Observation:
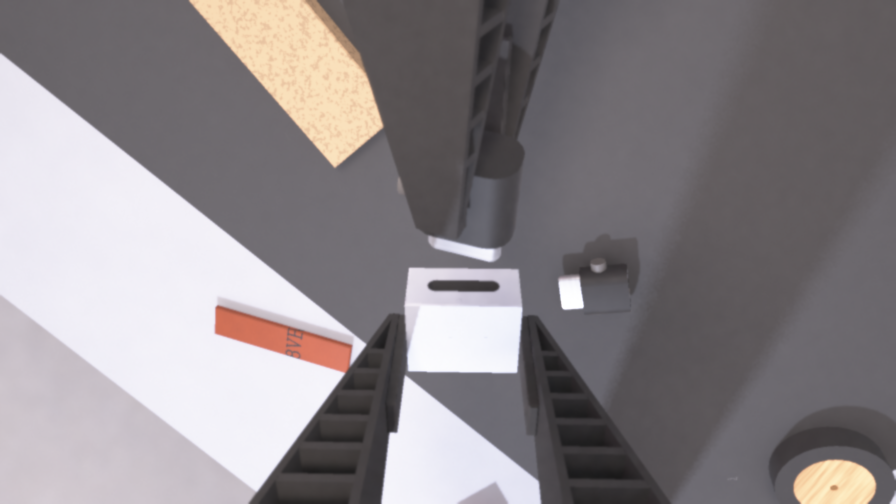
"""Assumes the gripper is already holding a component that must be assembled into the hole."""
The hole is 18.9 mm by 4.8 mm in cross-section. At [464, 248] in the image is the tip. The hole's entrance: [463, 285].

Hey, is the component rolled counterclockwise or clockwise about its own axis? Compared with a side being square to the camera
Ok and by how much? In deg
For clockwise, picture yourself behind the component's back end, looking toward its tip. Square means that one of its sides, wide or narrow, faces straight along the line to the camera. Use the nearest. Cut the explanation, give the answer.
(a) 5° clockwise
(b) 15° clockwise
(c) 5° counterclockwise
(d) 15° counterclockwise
b

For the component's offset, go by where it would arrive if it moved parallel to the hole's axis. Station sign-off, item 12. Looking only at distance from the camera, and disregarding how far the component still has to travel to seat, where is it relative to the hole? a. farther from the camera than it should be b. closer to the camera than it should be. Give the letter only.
b

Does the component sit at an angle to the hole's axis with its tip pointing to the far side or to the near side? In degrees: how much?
13° to the far side

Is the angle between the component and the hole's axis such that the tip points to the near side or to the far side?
Far side

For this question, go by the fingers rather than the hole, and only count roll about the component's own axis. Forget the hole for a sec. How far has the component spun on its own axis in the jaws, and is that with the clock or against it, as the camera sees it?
8 degrees against the clock

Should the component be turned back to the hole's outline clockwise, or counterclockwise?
counterclockwise
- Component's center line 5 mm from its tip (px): [464, 235]
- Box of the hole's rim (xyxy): [427, 279, 499, 292]
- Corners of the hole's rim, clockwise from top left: [428, 279], [499, 280], [499, 292], [427, 291]
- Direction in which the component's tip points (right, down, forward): [-0.01, 0.65, 0.76]
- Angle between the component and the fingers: 13°
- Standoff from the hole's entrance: 13.2 mm
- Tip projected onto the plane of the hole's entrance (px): [463, 290]
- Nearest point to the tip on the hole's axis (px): [463, 244]
